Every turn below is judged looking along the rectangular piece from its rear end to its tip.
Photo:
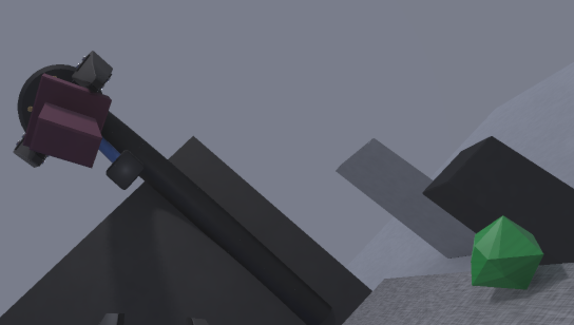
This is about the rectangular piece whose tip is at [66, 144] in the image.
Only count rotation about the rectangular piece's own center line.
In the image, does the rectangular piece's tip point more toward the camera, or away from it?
Toward
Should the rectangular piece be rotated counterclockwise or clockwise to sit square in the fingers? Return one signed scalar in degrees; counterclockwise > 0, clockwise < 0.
+21
